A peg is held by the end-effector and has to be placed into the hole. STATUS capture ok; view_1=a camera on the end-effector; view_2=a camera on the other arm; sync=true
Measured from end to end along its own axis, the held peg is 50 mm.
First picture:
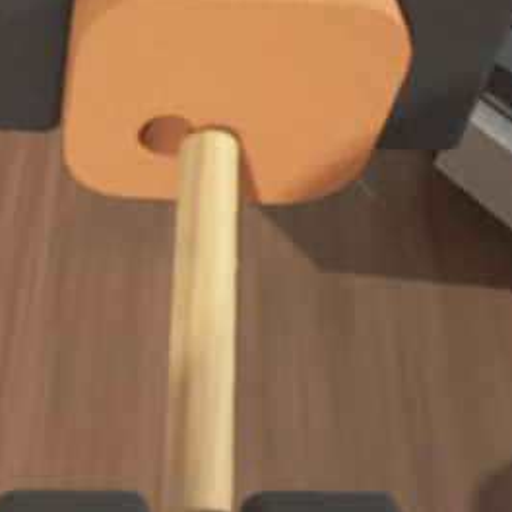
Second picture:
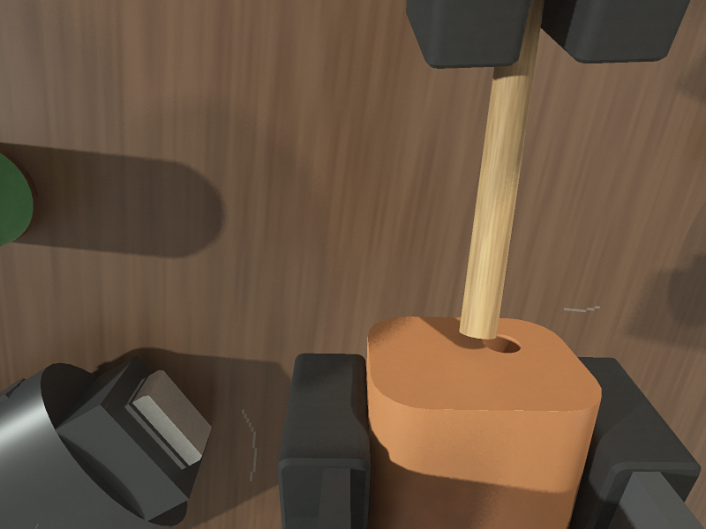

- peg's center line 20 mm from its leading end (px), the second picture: (499, 171)
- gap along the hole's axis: 0.1 cm
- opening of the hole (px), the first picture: (165, 136)
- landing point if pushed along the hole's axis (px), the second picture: (476, 343)
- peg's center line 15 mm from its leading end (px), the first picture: (202, 313)
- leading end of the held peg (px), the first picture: (208, 148)
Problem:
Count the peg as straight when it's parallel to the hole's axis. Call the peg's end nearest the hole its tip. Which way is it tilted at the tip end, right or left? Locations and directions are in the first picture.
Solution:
right
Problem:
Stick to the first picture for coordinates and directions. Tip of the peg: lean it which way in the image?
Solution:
Left
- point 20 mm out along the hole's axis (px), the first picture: (189, 327)
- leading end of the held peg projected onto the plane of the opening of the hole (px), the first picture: (206, 136)
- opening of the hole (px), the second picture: (501, 343)
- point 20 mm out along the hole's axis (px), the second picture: (525, 185)
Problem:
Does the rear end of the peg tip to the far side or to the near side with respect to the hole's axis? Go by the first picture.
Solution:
far side
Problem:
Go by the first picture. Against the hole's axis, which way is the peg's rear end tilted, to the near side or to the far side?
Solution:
far side
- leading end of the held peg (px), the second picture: (477, 333)
